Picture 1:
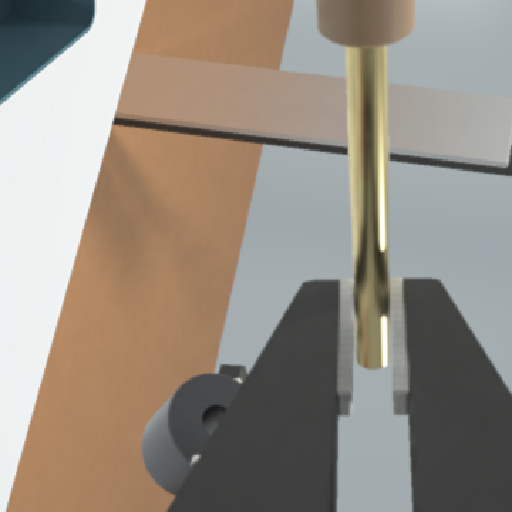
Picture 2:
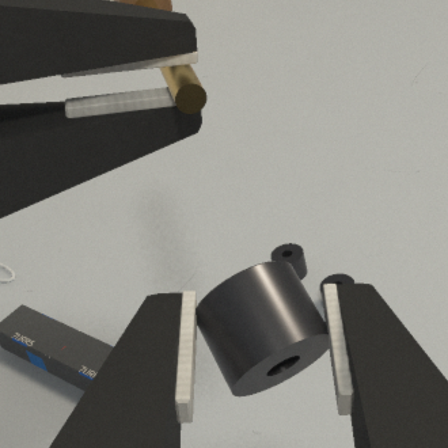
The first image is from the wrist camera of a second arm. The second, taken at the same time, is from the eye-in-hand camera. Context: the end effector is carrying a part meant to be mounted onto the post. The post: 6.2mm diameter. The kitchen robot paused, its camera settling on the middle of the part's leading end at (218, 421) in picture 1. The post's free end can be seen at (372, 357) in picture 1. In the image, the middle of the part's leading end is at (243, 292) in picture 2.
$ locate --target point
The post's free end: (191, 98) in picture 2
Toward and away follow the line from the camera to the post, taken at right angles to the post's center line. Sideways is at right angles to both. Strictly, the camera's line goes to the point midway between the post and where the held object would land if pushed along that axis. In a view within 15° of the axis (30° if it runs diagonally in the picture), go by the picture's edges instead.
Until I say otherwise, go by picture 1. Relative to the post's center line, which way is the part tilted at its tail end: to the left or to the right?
Left

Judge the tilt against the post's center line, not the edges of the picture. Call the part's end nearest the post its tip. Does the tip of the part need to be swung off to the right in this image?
No.

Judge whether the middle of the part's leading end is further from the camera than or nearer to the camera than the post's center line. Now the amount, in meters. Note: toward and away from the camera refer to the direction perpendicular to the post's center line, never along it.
Further, 0.008 m

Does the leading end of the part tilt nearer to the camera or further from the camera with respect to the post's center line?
Nearer

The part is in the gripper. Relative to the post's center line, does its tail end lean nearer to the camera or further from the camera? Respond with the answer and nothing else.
Further
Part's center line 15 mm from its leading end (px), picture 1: (191, 447)
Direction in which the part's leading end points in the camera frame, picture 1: [0.49, -0.55, -0.68]
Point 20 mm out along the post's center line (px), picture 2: (211, 140)
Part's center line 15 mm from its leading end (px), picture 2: (281, 361)
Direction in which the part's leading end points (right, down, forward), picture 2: [-0.46, -0.77, 0.44]
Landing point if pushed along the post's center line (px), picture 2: (219, 236)
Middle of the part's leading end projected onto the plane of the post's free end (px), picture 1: (205, 344)

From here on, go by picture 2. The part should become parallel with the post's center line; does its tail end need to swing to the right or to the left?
Left

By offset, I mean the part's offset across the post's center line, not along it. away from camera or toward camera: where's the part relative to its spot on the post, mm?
away from camera, 31 mm
